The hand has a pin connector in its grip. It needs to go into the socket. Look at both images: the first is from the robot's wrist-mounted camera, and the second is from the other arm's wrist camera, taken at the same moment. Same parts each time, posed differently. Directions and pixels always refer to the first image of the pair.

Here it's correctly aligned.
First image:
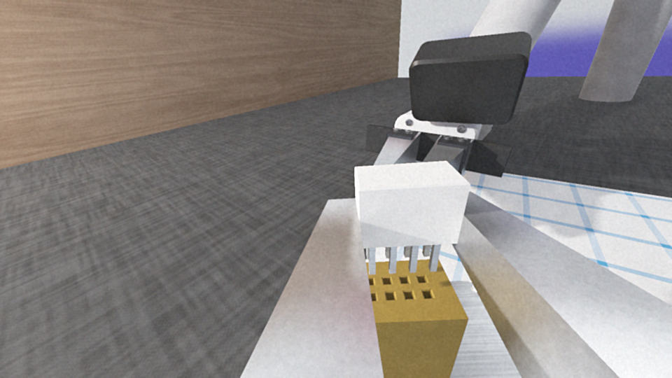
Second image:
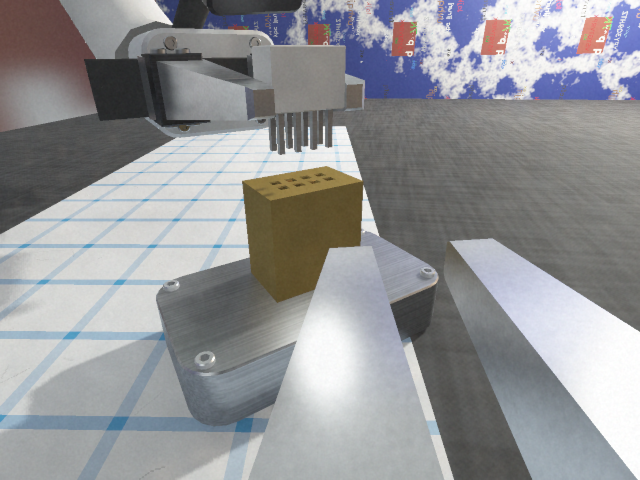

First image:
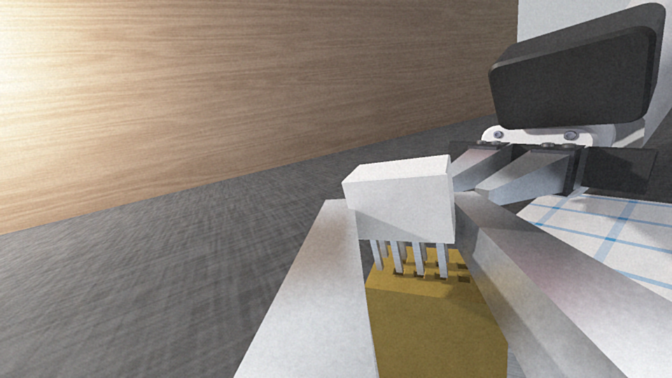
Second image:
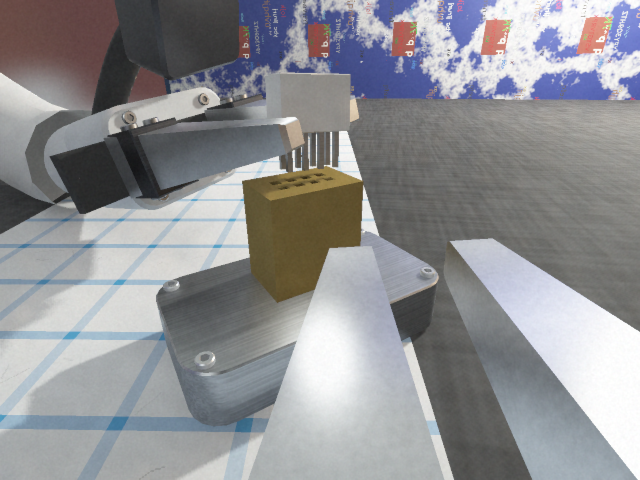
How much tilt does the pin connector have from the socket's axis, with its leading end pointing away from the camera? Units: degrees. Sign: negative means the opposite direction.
5
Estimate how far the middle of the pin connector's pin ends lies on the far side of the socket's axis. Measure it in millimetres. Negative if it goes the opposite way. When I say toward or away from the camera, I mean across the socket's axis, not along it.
-2.1
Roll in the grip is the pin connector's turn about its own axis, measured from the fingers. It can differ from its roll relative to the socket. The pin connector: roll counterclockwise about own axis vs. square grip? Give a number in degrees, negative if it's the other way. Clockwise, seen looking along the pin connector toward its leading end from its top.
-25
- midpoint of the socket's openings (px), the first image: [430, 268]
